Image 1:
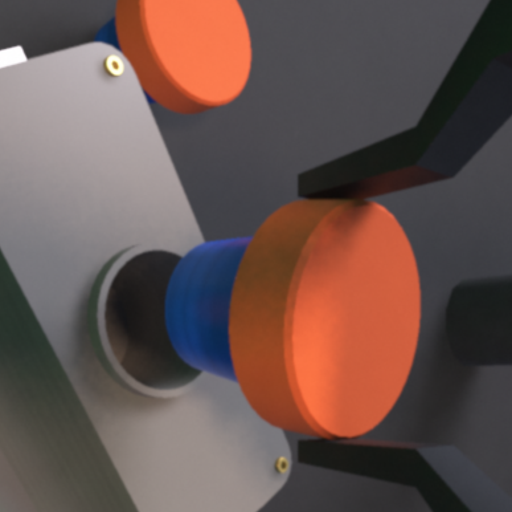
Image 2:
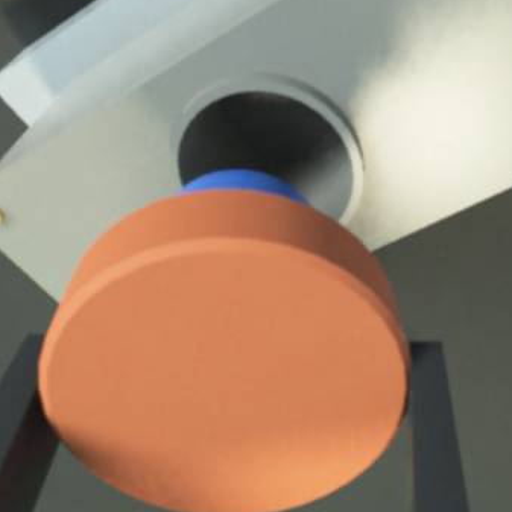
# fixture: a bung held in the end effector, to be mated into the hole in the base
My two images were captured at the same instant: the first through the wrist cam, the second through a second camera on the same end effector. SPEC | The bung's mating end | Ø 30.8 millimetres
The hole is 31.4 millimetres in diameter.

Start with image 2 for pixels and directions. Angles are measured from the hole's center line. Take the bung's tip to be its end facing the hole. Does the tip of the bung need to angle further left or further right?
Further right
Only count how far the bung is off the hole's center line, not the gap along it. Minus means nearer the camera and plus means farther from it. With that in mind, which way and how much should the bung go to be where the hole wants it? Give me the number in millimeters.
-3 mm
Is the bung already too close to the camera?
No
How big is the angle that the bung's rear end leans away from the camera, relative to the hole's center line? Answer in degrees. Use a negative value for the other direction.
-7.3
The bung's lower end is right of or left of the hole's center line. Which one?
left
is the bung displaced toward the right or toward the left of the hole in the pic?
toward the left
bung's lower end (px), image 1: (213, 307)
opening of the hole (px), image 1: (165, 320)
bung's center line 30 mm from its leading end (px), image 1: (331, 320)
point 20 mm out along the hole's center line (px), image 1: (225, 314)
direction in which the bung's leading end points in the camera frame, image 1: [-0.81, -0.14, 0.56]
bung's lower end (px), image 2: (242, 247)
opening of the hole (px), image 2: (266, 175)
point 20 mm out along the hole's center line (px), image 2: (249, 238)
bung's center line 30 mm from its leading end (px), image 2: (236, 364)
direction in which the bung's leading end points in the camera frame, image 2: [-0.14, -0.58, 0.80]
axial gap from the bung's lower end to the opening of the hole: 19 mm
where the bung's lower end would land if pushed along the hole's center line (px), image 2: (259, 187)
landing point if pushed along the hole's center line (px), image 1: (156, 312)
